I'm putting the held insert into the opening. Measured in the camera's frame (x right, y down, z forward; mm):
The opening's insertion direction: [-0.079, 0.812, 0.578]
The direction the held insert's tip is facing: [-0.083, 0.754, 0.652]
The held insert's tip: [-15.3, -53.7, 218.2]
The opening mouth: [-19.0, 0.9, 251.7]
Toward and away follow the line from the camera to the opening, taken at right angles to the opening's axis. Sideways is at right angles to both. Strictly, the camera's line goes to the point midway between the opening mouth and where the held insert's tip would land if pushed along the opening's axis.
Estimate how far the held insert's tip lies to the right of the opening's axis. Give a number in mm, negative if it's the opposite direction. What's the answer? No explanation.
-1.3
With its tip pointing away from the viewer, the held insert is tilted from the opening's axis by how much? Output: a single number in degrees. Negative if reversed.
5
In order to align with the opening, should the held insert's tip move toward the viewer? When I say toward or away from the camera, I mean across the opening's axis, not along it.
Yes
